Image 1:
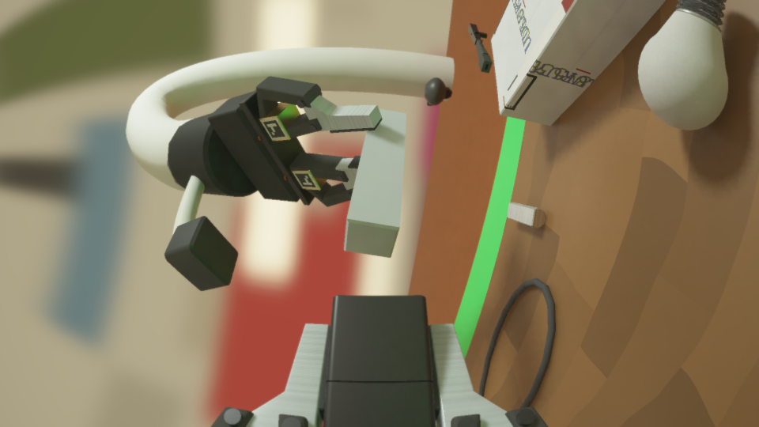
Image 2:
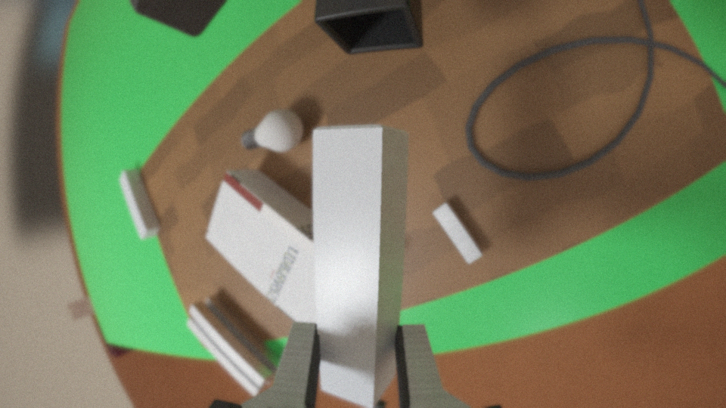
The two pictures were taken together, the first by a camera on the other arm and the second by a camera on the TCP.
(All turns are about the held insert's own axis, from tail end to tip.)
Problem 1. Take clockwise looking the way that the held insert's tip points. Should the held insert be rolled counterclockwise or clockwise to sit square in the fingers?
clockwise
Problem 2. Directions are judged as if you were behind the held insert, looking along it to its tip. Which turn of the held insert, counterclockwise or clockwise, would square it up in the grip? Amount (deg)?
clockwise, 27°
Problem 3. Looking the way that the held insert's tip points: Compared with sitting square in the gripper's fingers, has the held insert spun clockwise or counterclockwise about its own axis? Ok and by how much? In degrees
counterclockwise, 27°
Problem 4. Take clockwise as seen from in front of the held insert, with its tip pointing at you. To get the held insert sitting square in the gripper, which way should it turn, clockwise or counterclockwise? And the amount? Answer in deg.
counterclockwise, 27°
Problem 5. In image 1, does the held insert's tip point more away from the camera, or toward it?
toward
